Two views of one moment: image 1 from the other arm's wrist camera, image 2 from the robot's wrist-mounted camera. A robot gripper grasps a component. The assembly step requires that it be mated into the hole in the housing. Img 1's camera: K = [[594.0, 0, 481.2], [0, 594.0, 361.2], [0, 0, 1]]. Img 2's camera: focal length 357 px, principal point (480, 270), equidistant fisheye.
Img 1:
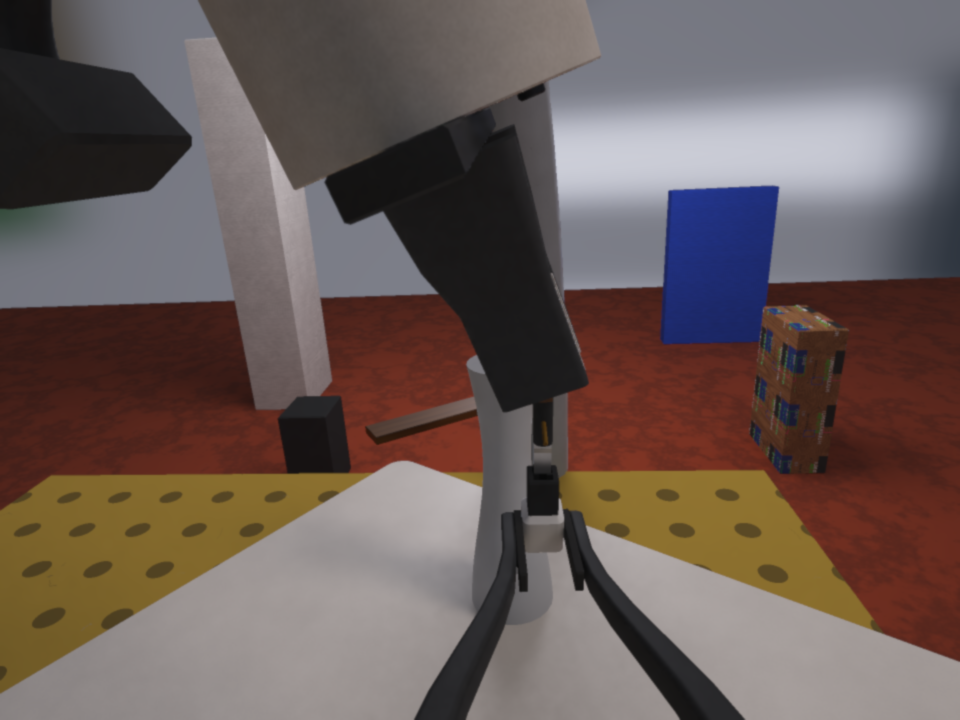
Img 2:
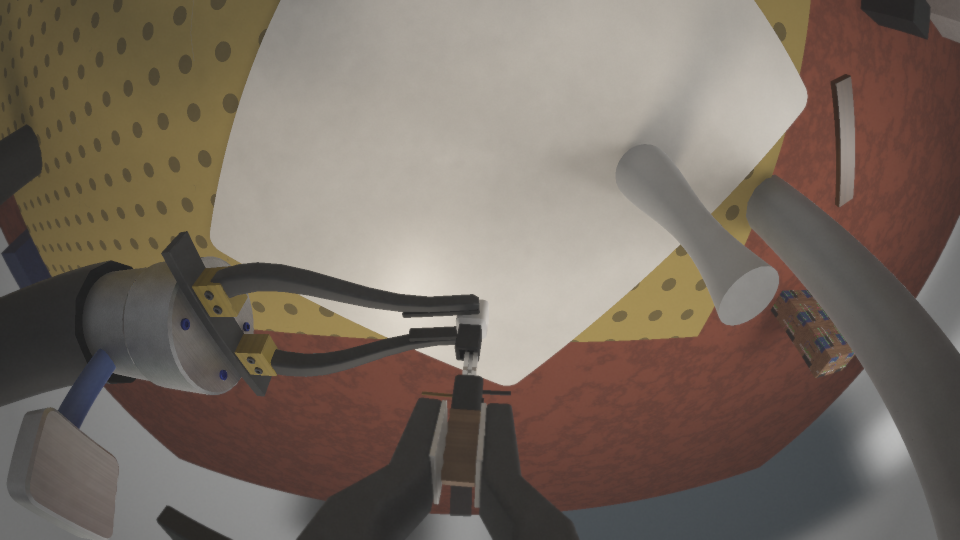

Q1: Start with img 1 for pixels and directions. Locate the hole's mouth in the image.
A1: (542, 473)

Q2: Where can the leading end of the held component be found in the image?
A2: (542, 468)

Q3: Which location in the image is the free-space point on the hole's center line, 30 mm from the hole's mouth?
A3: (544, 373)

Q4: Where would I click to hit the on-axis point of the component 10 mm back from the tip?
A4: (542, 436)

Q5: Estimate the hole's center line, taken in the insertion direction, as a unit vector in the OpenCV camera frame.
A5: [0.03, 0.89, 0.45]

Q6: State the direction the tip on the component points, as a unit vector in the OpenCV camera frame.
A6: [0.03, 0.91, 0.41]

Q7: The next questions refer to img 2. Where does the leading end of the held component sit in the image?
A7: (471, 355)

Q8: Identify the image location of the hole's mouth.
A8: (466, 354)

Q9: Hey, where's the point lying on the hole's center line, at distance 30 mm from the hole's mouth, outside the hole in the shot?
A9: (453, 432)

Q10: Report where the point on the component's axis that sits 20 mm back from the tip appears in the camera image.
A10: (466, 405)

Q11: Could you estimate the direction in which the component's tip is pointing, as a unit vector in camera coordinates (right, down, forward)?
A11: [0.07, -0.62, 0.78]

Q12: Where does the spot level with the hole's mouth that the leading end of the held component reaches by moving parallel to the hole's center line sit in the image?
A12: (471, 355)

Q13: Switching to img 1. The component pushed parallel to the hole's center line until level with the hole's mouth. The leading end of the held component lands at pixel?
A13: (542, 469)

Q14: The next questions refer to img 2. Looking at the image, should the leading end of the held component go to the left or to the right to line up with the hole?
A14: left

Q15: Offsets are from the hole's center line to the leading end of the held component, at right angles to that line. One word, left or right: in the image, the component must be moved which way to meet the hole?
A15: left

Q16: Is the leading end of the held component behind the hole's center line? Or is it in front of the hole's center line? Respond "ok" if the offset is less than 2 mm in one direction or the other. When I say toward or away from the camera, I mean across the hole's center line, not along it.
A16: ok

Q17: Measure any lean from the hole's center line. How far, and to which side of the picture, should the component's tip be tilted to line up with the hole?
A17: 2.6° to the right

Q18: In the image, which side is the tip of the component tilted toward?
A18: Left
